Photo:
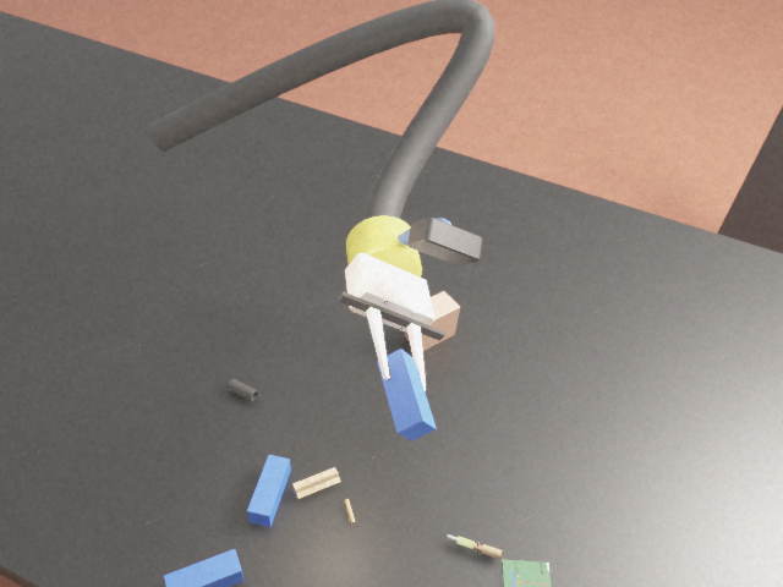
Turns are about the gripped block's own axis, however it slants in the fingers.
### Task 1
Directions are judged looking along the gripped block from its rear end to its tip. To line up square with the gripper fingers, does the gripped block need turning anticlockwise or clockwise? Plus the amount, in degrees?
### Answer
clockwise, 24°
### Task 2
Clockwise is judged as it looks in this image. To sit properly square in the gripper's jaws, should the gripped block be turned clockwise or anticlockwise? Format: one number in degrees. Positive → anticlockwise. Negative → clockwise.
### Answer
24
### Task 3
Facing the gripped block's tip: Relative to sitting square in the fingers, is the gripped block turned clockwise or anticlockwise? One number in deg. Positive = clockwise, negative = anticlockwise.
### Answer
24
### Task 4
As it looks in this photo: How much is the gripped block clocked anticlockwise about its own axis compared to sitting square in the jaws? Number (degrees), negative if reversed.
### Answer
-24
